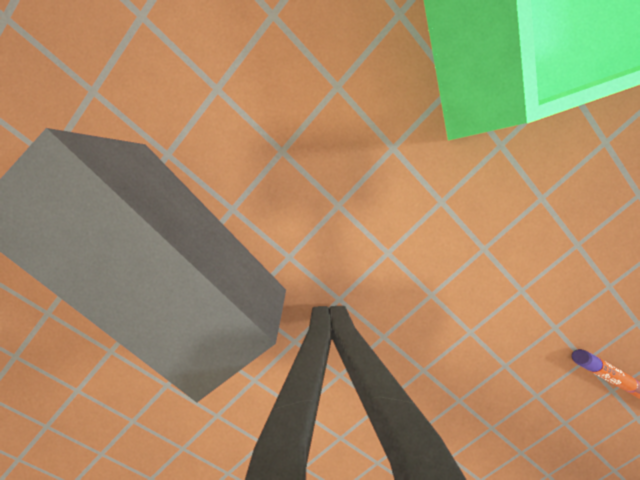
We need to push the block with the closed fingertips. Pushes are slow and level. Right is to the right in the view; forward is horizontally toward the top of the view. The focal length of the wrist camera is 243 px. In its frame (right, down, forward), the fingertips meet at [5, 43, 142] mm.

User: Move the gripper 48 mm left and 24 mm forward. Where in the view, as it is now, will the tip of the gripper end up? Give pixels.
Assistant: [242, 277]

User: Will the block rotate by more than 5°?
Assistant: No

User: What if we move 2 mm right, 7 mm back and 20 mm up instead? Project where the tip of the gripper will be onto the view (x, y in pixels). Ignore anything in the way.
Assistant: [335, 346]

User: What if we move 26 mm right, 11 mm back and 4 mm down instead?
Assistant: [369, 324]
